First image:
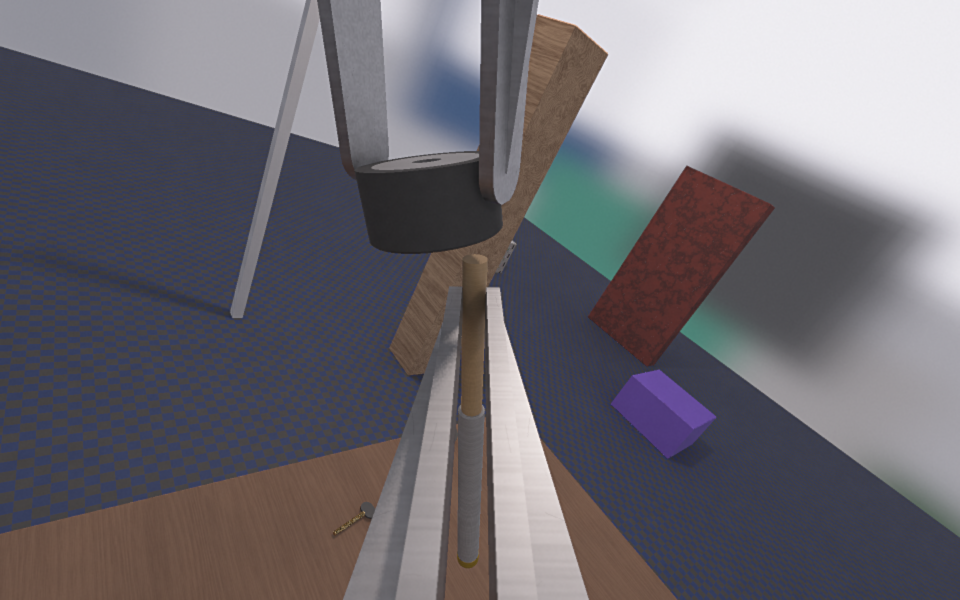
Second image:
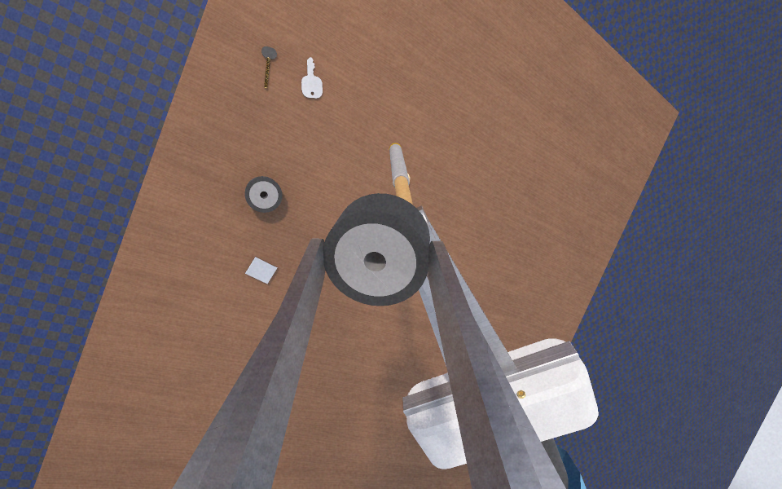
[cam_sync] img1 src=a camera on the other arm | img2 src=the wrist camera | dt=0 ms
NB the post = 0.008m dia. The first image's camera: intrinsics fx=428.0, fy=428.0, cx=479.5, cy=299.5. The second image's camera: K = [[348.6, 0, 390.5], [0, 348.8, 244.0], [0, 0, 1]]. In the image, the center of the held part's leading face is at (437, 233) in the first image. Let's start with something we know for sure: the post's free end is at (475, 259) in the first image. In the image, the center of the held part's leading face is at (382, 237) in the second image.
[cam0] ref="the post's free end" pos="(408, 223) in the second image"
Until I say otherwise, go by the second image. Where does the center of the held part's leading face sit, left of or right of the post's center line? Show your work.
Leading end at (382, 237), post at (408, 223)
Gap along the axis ≈ 7.6 mm
Pushed straight on, it lands at (382, 230)
Its miss has a component of 26.1 px left
Scale that way ≈ 2.21 px/mm
Offset = 26.1 / 2.21 = 11.8 mm
Answer: left

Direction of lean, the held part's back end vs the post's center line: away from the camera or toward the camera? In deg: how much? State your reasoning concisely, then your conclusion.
Leading end at (382, 237)
20 mm back along its center line: (375, 259)
If it were straight, that would be at (383, 260)
The difference has a component of 1.2 px toward the camera
At about 2.27 px/mm, that's 1.2 / 2.27 = 0.5 mm
Its back end leans asin(0.5 / 20) = 1° that way, so its leading end points away from the camera
Answer: toward, 1°

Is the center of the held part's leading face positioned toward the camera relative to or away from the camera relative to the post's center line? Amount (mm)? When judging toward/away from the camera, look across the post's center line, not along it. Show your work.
The second image: leading end at (382, 237), post at (408, 223)
The first image: leading end at (437, 233), post at (475, 259)
Let g be the gap along the axis, d the offset away from the second image's camera, and s the offset to the right in the second image
s ≈ -11.8 mm
In the second image it looks 4.3 mm out along the axis: 0.41 g + 0.91 d + 0.08 s = 4.3
In the first image it looks 7.7 mm out along the axis: 0.92 g - 0.37 d - 0.13 s = 7.7
Solving: g = 7.6 mm, d = 2.3 mm
Answer: away, 2.3 mm
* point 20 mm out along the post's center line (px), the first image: (476, 195)
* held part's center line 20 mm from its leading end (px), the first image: (427, 166)
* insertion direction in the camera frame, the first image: [-0.03, 0.88, 0.48]
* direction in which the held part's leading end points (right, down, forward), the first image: [0.10, 0.91, 0.41]
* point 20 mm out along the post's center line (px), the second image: (411, 243)
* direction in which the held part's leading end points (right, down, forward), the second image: [0.12, -0.44, 0.89]
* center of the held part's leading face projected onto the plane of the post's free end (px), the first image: (437, 256)
